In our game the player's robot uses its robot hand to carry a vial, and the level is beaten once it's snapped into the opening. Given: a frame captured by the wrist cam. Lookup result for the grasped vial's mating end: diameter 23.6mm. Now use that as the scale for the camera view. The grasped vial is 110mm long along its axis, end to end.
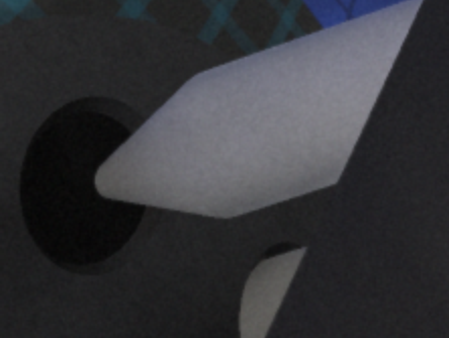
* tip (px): (110,179)
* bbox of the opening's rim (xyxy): [31, 108, 157, 261]
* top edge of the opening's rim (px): (86,109)
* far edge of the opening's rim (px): (156,163)
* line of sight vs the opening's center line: 46°
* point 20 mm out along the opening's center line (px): (205,146)
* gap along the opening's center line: 2 mm
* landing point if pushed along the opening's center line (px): (100,183)
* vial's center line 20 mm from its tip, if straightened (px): (216,144)
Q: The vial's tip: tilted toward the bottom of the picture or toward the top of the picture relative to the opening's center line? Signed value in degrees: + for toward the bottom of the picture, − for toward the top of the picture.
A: 0
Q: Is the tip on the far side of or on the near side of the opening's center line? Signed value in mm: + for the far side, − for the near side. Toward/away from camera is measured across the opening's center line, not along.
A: 0
